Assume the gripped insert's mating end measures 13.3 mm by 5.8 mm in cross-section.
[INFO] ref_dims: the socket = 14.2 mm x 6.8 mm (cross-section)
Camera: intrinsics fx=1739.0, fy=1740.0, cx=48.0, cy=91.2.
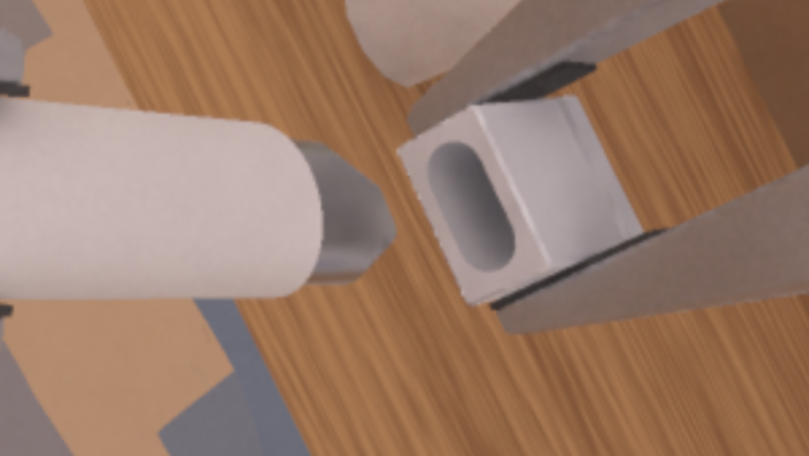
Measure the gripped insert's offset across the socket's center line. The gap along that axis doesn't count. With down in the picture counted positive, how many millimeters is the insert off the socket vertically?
-0.8 mm
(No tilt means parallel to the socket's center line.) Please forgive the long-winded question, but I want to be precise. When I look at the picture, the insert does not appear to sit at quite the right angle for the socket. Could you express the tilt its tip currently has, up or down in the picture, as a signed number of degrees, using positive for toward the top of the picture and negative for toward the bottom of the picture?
-7°
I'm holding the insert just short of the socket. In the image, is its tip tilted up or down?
Down
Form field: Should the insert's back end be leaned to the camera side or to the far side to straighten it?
The back end should be leaned 2° to the camera side.
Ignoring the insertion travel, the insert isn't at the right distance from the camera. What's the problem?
It's too close to the camera.
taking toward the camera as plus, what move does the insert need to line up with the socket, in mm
-5.8 mm
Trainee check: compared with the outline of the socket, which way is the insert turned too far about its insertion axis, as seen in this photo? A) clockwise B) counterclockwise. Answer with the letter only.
B
